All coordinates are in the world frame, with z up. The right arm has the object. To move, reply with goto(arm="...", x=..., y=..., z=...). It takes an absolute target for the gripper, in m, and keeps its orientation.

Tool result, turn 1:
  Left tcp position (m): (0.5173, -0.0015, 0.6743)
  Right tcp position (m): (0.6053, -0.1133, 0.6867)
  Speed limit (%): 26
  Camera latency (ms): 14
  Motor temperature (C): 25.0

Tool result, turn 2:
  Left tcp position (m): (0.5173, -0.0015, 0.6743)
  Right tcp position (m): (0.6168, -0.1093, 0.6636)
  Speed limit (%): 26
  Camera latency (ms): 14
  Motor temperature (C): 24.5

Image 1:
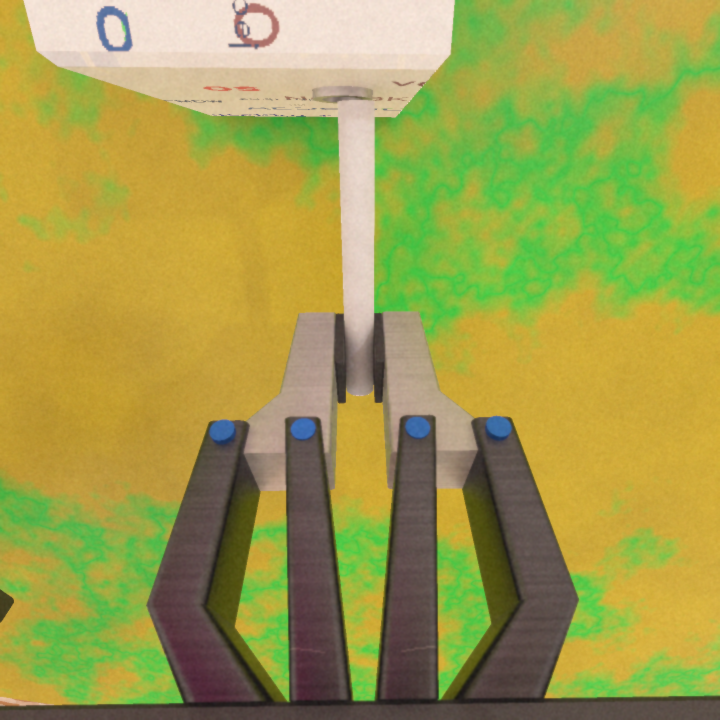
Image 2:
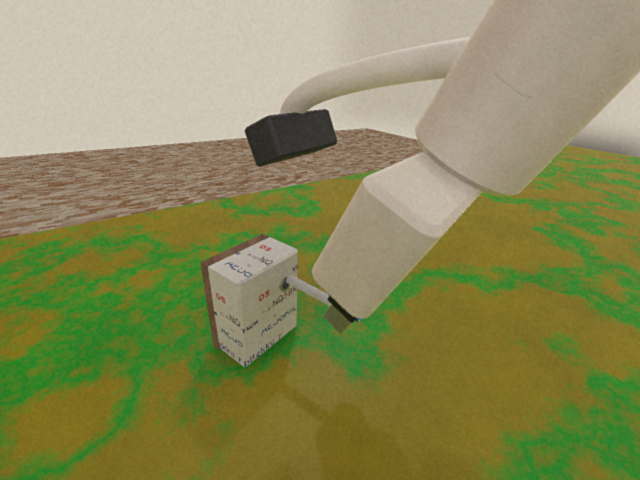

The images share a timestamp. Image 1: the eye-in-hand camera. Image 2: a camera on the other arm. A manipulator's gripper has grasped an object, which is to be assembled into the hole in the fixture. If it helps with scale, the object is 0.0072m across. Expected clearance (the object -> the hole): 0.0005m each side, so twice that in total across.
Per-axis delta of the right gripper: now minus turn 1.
(0.0115, 0.0040, -0.0231)
